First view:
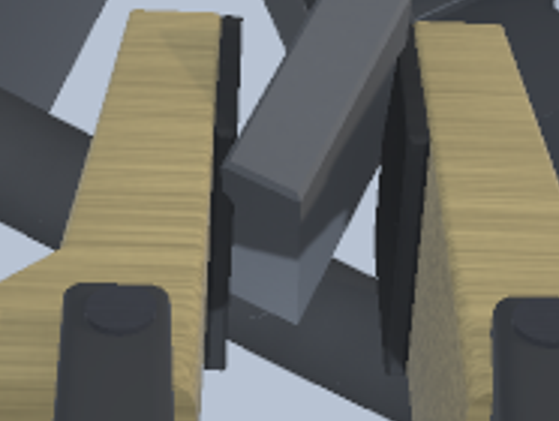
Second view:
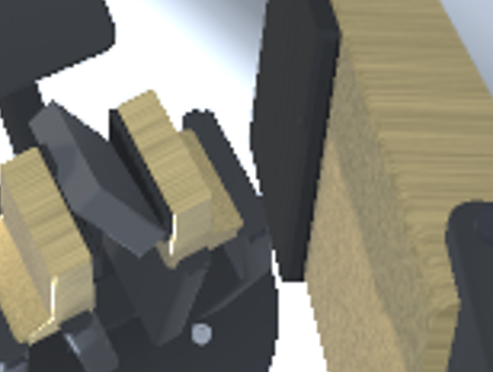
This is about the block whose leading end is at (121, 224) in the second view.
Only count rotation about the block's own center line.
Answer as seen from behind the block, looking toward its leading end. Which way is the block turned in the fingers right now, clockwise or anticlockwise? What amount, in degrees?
clockwise, 25°

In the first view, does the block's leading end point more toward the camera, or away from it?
away
